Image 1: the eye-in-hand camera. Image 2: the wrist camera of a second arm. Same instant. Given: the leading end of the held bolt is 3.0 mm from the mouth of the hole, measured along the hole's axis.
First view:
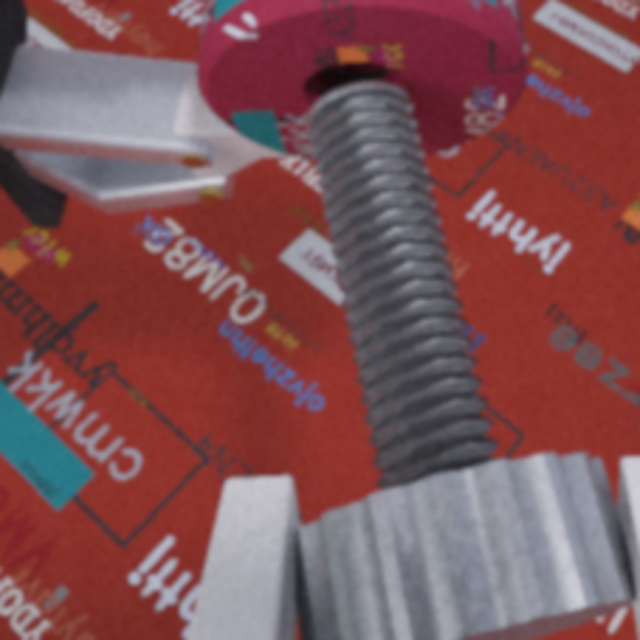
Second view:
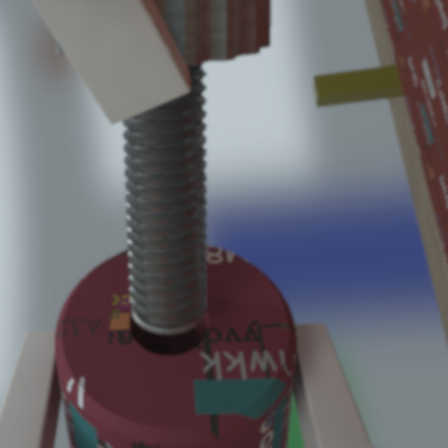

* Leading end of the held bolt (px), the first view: (358, 108)
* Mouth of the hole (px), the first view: (357, 90)
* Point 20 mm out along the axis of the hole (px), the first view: (358, 213)
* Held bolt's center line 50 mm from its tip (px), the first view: (436, 454)
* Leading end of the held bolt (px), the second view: (168, 309)
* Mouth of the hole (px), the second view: (169, 320)
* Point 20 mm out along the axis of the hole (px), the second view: (166, 245)
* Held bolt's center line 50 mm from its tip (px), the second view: (163, 73)
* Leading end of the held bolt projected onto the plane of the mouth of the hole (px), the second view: (169, 320)
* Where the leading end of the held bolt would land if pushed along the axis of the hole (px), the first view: (358, 90)

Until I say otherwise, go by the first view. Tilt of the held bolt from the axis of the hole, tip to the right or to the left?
Left
